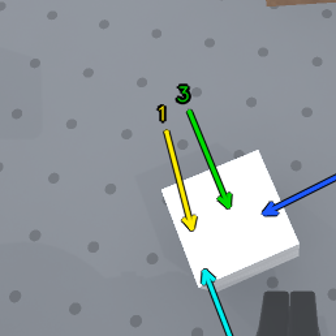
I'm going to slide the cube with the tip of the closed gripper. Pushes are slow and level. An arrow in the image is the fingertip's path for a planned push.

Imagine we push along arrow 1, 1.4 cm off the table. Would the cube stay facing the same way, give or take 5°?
No.
